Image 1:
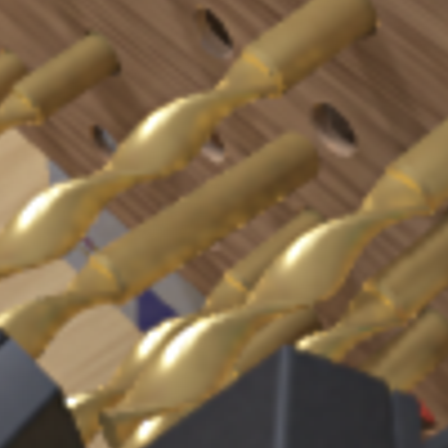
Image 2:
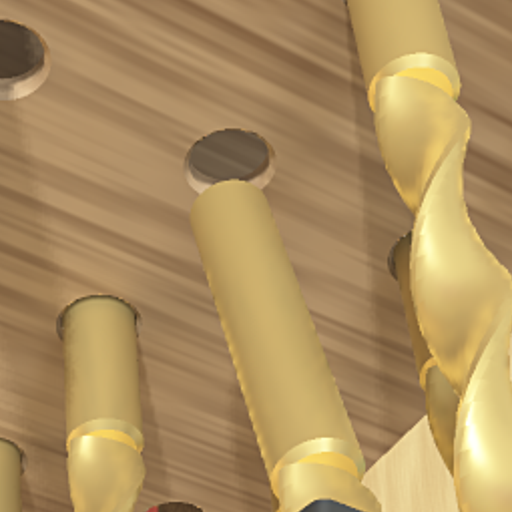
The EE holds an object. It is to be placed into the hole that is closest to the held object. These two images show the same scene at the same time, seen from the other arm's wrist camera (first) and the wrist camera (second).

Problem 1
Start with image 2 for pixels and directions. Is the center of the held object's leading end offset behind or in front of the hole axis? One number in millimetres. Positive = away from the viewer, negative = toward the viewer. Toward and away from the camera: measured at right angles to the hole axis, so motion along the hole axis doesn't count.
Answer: 0.4
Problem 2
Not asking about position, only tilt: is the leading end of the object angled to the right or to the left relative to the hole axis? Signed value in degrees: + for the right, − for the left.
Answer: -6.7
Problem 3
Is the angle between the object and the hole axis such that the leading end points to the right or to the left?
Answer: Left
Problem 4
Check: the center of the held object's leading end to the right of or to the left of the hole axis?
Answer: Left
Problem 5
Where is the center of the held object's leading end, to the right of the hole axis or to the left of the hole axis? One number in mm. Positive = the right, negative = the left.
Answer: -0.6
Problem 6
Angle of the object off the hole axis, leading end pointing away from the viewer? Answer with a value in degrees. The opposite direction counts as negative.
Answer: 7.1
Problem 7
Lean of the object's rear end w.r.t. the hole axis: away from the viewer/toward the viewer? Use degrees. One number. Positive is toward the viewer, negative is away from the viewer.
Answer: 7.1
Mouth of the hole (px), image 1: [333, 129]
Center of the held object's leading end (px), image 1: [303, 153]
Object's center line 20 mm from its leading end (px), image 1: [177, 234]
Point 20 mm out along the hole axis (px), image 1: [206, 227]
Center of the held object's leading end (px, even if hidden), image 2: [227, 210]
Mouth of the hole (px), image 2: [230, 165]
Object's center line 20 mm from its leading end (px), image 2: [283, 374]
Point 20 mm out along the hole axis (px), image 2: [254, 352]
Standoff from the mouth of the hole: 4.6 mm
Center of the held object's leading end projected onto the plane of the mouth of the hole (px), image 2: [222, 170]
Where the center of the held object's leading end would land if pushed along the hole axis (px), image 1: [331, 132]
